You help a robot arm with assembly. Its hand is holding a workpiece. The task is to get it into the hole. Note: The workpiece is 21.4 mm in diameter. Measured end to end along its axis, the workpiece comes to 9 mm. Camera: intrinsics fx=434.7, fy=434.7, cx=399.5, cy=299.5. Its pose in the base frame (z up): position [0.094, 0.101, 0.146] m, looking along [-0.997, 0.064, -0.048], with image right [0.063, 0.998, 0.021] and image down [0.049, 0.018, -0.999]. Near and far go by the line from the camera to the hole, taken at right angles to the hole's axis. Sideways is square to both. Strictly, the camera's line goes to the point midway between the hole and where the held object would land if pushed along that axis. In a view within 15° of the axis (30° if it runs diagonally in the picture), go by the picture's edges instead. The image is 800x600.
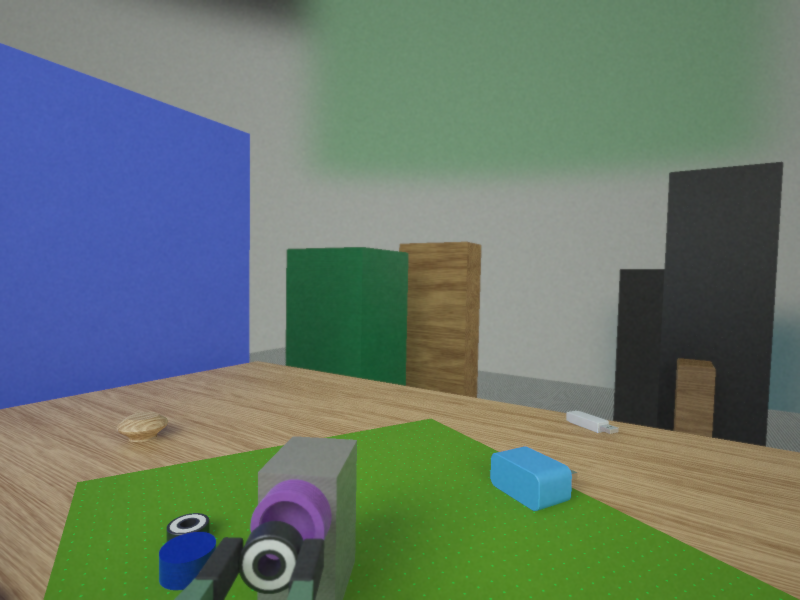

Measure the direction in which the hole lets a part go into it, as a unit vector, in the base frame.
[-0.99, 0.16, 0.00]
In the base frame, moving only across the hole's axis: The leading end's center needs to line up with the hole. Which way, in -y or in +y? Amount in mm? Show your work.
Move right ≈ -0.1 mm, along [0.14, 0.85, -0.51]
Move away from the camera ≈ 0.2 mm, along [-0.08, -0.50, -0.86]
y: -0.1 × 0.85 + 0.2 × -0.5 = -0.2 mm
=> 0.2 mm -y
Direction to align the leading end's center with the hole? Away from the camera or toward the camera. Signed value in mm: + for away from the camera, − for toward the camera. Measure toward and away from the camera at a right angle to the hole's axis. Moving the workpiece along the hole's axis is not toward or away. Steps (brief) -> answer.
Leading end at (275, 548), hole at (287, 529)
Gap along the axis ≈ 12.5 mm
Pushed straight in, it lands at (287, 529)
Its miss has a component of 0.5 px toward the camera
Scale that way ≈ 2.39 px/mm
Offset = 0.5 / 2.39 = 0.2 mm
=> 0.2
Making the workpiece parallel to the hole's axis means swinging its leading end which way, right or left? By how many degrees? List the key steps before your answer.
Leading end at (275, 548)
10 mm back along its center line: (268, 567)
If it were straight, that would be at (264, 566)
The difference has a component of 4.2 px right
At about 2.93 px/mm, that's 4.2 / 2.93 = 1.4 mm
Its tail end leans asin(1.4 / 10) = 8° that way, so its leading end points left
=> 8° right
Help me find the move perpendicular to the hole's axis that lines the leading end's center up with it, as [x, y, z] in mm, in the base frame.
[0.0, -0.2, -0.1]
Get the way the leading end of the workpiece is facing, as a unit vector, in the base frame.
[-1.00, 0.01, 0.03]
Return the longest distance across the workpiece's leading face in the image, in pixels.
59
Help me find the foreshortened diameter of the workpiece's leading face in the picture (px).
55
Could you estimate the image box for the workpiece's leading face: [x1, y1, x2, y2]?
[245, 521, 304, 576]
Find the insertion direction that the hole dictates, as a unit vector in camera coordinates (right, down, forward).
[0.10, -0.05, 0.99]
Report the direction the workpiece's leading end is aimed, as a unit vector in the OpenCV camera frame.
[-0.05, -0.07, 1.00]
